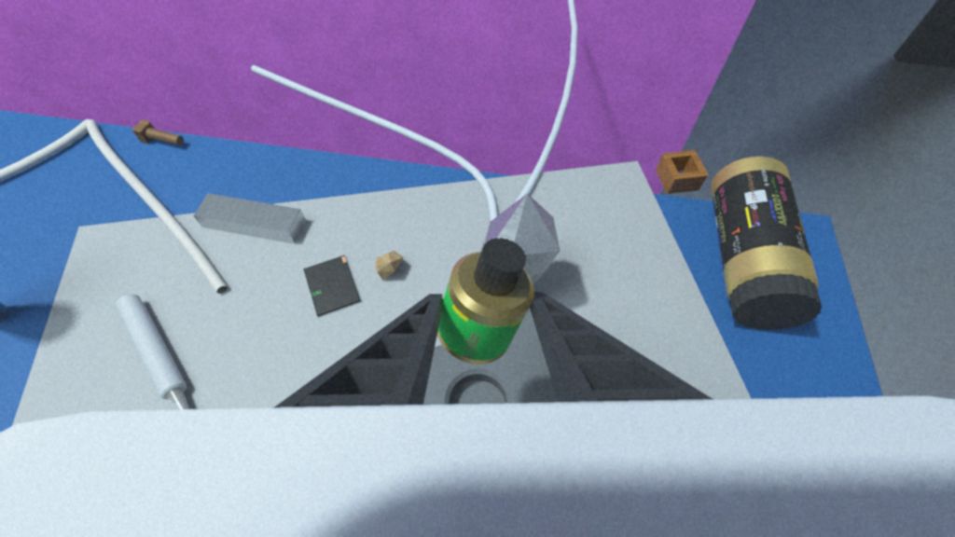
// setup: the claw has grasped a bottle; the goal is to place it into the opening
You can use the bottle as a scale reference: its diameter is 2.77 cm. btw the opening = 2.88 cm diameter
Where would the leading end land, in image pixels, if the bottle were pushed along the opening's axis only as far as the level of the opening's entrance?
[471, 395]
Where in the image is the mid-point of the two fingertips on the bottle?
[485, 298]
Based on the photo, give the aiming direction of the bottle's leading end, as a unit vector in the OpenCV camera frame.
[-0.22, 0.64, 0.73]
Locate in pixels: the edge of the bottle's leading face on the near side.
[472, 361]
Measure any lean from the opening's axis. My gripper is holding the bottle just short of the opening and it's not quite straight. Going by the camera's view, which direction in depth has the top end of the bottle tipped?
Away from the camera
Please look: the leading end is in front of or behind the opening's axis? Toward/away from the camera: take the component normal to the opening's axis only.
behind
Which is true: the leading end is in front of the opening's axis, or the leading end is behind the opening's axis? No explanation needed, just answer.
behind
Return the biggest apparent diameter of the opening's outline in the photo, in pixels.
59
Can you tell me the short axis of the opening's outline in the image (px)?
58
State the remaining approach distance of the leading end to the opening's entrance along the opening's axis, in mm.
71.5 mm
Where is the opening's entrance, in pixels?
[478, 400]
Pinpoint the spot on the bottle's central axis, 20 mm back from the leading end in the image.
[485, 301]
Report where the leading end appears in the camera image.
[472, 333]
